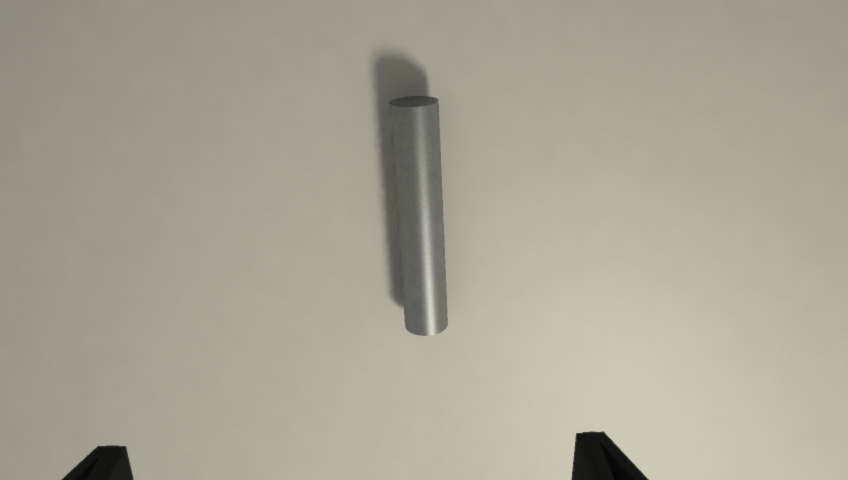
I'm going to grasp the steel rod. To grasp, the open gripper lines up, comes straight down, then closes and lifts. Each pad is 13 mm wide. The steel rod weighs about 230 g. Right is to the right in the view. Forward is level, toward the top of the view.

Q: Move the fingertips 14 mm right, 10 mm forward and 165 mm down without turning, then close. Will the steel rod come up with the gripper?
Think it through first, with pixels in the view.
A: Open fingertips: (312, 153) and (513, 149)
Their height above the table: 16 mm
Way in: clear.
The fingers overlap it by 4 mm from their tips.
They meet a corner or a slope.
That's too steep for friction to hold.
Answer: No
